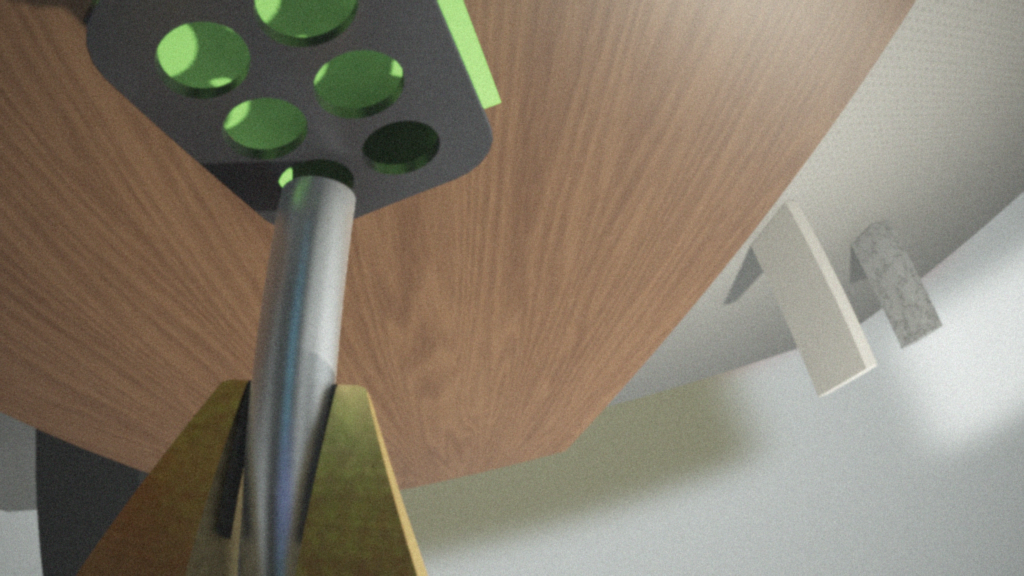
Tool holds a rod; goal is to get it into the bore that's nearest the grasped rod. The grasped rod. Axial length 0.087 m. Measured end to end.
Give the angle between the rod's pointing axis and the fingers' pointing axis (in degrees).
16°
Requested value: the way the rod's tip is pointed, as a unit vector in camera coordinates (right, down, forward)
[0.00, -0.94, 0.35]
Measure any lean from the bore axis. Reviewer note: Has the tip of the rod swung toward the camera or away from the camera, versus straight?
The tip has swung 9° toward the camera.
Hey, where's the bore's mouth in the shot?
[316, 184]
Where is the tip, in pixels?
[318, 196]
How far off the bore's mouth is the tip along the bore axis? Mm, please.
2 mm
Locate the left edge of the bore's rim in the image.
[278, 189]
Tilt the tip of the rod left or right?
Left
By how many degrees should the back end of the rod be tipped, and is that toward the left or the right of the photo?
13°, toward the right.
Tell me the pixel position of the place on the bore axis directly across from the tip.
[317, 193]
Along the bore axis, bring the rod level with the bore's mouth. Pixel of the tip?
[317, 187]
